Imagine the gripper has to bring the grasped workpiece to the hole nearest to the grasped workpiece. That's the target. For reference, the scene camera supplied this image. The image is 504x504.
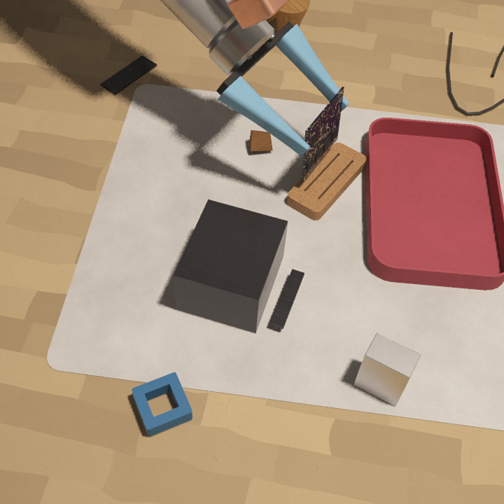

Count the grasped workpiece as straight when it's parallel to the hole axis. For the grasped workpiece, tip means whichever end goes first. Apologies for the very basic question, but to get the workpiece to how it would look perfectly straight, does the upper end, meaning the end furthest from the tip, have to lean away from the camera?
Yes
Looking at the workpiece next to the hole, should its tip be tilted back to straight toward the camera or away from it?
Its tip should be tilted back toward the camera.
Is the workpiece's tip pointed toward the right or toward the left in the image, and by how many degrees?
Toward the right, 3°
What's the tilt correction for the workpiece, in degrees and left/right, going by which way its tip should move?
3° left
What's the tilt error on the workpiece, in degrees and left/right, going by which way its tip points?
3° right
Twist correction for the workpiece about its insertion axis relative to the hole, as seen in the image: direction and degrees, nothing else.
clockwise 2°
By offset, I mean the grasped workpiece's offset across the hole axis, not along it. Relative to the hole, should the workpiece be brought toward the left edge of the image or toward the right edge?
It should be brought toward the right edge.
